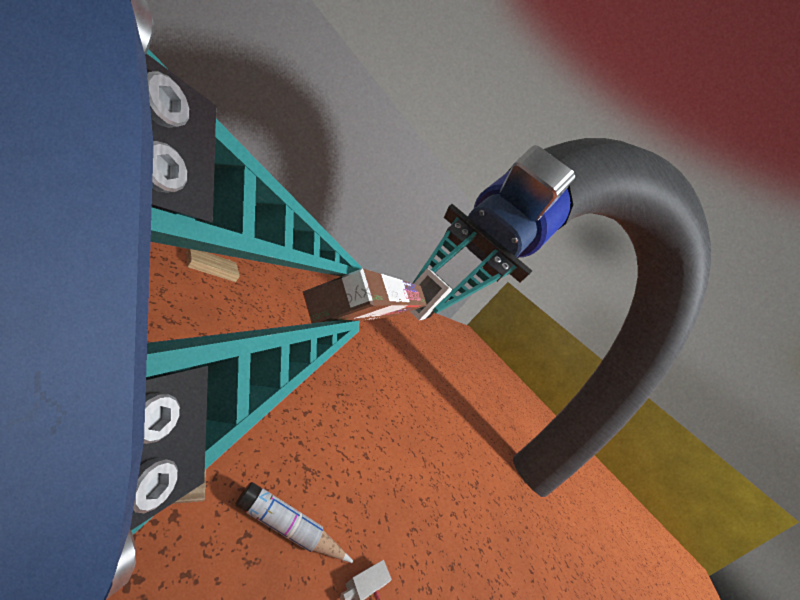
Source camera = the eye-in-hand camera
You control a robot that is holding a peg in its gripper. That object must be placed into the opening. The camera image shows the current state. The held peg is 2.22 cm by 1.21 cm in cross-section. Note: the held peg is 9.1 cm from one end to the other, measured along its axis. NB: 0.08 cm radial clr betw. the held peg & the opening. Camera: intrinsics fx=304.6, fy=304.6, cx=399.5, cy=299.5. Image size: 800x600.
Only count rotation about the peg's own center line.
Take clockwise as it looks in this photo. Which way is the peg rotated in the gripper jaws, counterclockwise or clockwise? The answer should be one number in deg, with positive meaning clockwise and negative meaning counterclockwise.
-20.1
